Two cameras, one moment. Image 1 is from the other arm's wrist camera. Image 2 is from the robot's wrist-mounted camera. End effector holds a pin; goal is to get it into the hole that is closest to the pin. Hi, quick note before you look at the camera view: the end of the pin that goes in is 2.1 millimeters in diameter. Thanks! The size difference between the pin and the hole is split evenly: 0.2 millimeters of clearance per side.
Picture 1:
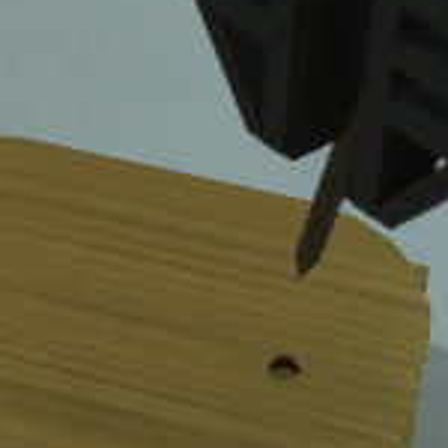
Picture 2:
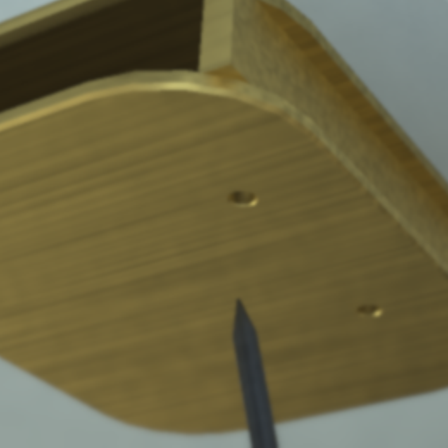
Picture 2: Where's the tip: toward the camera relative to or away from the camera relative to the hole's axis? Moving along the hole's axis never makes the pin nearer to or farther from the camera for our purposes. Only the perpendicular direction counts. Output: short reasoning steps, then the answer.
Picture 2: tip at (238, 299), hole at (242, 199)
Picture 1: tip at (299, 276), hole at (284, 367)
Let g be the gap along the axis, d the offset away from picture 2's camera, and s the offset to the right in picture 2
s ≈ 0.0 mm
In picture 2 it looks 8.3 mm out along the axis: 0.86 g + 0.51 d = 8.3
In picture 1 it looks 7.1 mm out along the axis: 0.65 g - 0.55 d - 0.52 s = 7.1
Solving: g = 10.2 mm, d = -0.9 mm
=> toward
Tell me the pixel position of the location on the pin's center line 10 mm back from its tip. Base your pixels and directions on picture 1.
(328, 199)
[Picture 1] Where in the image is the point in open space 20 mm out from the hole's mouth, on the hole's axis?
(299, 189)
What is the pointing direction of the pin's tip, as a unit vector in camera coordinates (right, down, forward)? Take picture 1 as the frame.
[-0.08, 0.56, 0.83]
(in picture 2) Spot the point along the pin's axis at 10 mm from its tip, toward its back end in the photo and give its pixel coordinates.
(259, 417)
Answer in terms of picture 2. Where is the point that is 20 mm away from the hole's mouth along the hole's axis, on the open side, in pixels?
(233, 423)
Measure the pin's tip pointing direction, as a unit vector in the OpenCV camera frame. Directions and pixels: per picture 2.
[-0.20, -0.71, 0.67]
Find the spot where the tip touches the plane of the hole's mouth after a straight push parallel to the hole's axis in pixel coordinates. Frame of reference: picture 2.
(242, 193)
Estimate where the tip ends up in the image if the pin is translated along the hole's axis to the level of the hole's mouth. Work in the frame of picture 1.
(292, 361)
